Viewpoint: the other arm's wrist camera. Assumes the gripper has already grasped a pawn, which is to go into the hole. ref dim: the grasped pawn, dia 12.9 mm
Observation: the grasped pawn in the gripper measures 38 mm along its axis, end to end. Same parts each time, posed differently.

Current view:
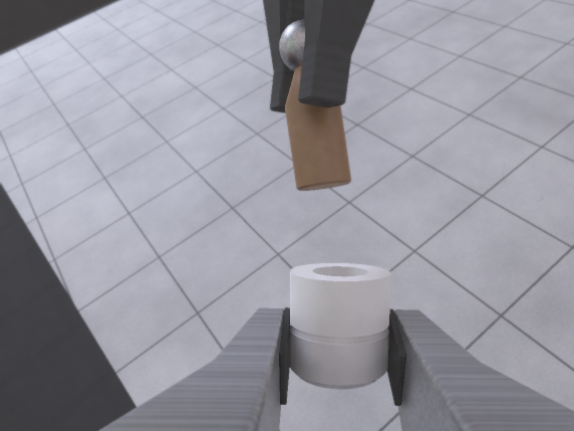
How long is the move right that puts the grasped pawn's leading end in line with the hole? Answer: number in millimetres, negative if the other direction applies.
4.0
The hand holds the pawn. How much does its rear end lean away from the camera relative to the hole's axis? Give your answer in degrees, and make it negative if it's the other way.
4
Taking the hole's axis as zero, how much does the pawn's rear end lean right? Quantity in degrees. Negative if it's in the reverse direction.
-9
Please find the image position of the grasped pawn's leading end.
(324, 186)
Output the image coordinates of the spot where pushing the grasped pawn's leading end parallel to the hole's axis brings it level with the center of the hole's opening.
(323, 270)
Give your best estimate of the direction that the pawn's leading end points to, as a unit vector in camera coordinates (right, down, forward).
[0.14, 0.99, 0.01]
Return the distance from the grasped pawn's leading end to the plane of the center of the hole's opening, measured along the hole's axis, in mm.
19.6 mm

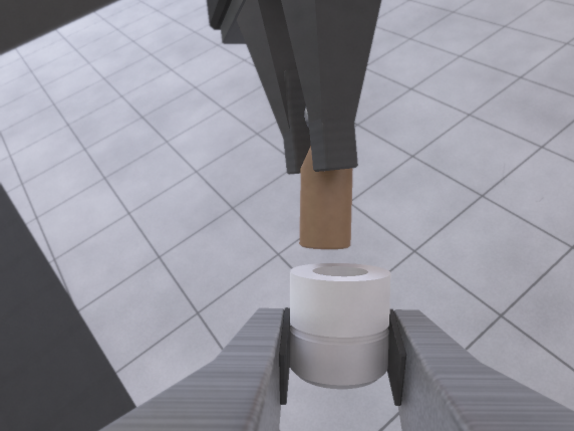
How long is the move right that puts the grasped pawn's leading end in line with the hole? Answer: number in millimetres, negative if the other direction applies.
3.8
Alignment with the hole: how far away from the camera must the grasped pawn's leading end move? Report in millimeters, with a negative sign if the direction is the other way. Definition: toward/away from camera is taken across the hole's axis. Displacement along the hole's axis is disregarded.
-6.9
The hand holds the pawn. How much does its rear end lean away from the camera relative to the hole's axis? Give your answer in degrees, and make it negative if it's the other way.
0
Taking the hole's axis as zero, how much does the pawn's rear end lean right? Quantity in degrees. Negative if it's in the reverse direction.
0
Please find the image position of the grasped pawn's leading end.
(325, 246)
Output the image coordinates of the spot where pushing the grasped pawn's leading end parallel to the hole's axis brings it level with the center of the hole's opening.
(324, 265)
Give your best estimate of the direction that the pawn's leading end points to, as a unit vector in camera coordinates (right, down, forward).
[-0.02, 1.00, 0.08]
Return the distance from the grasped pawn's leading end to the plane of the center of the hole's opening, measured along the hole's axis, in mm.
4.9 mm

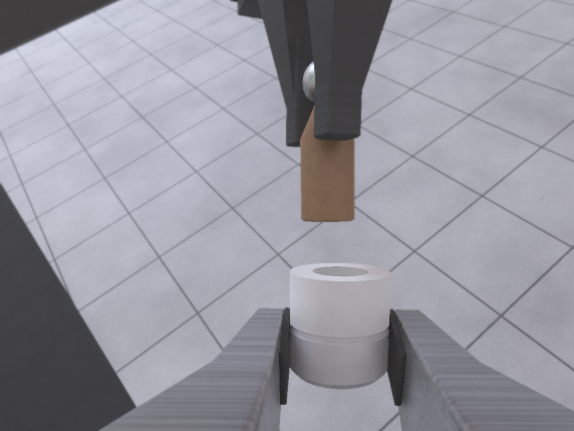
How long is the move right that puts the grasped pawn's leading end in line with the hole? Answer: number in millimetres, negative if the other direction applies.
3.1
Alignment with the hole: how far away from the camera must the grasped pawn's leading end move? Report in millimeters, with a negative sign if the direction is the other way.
-3.3
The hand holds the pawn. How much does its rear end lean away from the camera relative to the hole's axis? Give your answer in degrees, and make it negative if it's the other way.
1
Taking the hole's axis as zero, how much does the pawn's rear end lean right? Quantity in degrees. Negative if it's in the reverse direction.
-1
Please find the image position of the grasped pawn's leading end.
(327, 220)
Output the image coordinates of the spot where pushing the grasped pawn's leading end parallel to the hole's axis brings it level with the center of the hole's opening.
(327, 268)
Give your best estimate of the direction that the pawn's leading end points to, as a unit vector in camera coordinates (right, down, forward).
[0.01, 1.00, 0.07]
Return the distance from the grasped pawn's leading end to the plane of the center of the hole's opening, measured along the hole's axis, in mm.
11.6 mm

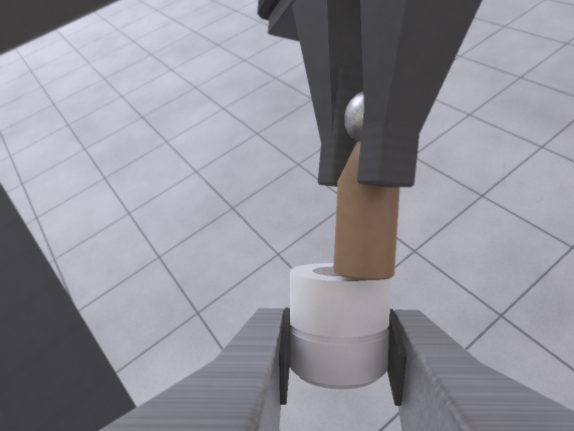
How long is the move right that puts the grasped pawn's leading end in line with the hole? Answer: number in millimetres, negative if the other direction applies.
-5.2
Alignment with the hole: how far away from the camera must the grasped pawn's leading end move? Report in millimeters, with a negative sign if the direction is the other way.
10.3
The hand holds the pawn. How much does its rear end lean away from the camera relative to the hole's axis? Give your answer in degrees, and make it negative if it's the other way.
1
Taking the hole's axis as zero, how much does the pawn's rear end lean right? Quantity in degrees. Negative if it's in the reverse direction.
2
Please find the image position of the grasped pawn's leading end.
(363, 274)
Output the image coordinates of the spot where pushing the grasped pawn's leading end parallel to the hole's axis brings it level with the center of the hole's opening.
(363, 280)
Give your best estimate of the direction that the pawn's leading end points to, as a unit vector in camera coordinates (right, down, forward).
[-0.05, 1.00, 0.07]
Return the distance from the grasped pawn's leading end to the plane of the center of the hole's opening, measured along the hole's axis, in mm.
1.3 mm

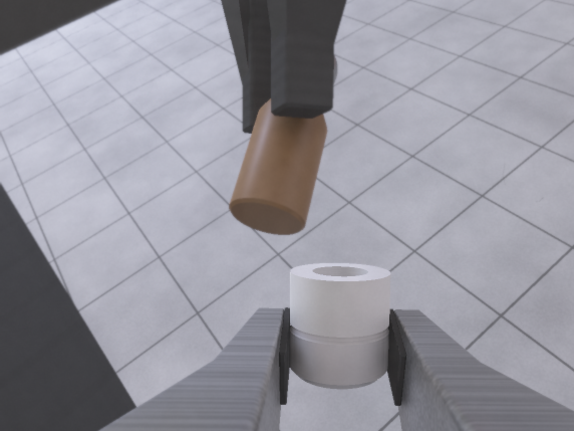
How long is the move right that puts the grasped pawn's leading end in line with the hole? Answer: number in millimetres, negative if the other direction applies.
14.3
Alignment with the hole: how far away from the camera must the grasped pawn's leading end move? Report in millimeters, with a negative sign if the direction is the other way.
29.9
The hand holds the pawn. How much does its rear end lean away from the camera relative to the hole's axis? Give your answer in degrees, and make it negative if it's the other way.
28
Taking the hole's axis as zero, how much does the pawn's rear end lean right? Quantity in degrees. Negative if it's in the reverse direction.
11
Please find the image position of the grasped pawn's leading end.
(266, 219)
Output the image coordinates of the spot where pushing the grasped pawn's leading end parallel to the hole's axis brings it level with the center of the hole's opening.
(266, 302)
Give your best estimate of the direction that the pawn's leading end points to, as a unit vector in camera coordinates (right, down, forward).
[-0.20, 0.90, -0.39]
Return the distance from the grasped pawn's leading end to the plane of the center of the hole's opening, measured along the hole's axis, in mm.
13.8 mm

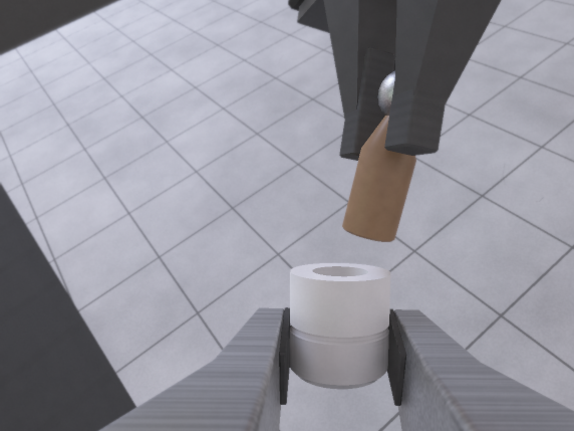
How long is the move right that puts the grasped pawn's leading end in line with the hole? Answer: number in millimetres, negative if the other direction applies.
-6.3
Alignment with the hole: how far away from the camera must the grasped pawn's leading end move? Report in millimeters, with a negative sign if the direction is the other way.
-2.5
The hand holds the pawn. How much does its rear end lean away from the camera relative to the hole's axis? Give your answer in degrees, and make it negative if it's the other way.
-6
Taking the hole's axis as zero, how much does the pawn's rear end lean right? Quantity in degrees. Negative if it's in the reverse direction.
13
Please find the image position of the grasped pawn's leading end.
(367, 234)
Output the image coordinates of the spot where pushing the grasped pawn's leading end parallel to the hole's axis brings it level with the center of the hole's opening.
(367, 270)
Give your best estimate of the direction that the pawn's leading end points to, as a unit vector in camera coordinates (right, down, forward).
[-0.23, 0.95, 0.20]
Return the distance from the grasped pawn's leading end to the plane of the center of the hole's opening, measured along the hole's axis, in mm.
8.6 mm

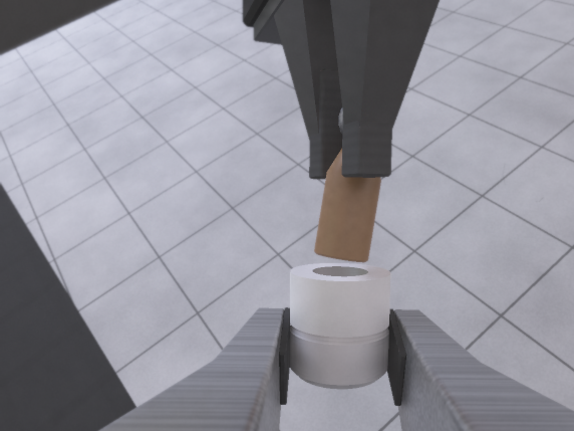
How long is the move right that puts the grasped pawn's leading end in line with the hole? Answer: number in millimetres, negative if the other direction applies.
-0.1
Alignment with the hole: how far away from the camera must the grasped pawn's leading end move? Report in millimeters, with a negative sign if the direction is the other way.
-0.1
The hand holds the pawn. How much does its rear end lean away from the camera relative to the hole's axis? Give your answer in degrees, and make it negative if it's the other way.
4
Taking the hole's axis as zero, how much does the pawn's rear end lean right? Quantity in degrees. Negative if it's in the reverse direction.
8
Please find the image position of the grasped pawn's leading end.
(340, 257)
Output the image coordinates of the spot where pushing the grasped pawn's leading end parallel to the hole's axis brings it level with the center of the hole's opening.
(340, 271)
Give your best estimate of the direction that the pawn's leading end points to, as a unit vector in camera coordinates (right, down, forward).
[-0.16, 0.99, 0.02]
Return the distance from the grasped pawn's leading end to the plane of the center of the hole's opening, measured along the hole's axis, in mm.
3.1 mm

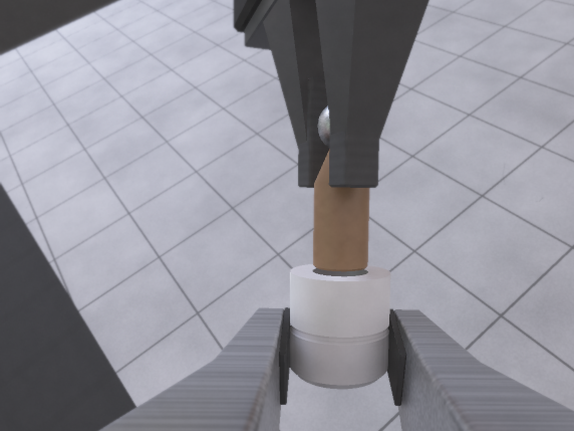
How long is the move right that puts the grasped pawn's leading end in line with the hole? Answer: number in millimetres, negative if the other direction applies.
0.0
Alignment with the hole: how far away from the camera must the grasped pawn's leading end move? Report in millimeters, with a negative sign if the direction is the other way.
0.0
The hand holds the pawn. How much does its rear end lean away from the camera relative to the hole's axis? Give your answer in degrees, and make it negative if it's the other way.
0
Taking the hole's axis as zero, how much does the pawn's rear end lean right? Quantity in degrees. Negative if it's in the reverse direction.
0
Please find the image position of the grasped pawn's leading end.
(340, 266)
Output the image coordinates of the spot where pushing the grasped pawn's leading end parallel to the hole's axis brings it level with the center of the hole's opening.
(340, 271)
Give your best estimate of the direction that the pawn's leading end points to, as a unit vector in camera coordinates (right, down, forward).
[-0.01, 1.00, 0.08]
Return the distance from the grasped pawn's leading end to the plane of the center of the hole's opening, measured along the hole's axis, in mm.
1.0 mm
